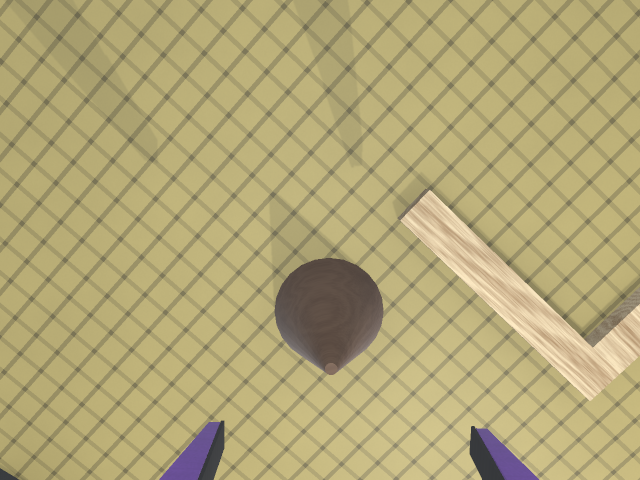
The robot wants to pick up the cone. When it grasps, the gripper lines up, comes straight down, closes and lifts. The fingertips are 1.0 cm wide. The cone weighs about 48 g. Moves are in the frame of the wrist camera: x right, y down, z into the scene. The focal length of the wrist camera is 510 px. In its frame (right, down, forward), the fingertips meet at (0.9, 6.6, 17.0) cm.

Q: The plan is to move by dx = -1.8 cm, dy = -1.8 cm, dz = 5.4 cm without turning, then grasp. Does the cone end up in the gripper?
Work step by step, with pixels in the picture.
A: Open fingertips: (205, 345) and (392, 349)
Their height above the table: 5.8 cm
Way in: clear.
The fingers overlap it by 2.1 cm from their tips.
Width at the pads: 1.9 cm
Once gripped, the pads press on it about 20° from head-on.
Weight: about 48 g
Center of mass: (329, 323), 0.1 cm horizontally from the middle of where it's gripped
The pads can hold that.
Answer: Yes.

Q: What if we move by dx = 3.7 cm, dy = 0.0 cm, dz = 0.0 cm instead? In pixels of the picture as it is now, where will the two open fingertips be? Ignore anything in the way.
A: (336, 434) and (582, 439)

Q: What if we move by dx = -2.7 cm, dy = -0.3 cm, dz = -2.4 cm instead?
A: (113, 455) and (398, 462)

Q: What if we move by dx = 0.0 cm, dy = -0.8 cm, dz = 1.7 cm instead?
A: (233, 395) and (456, 400)
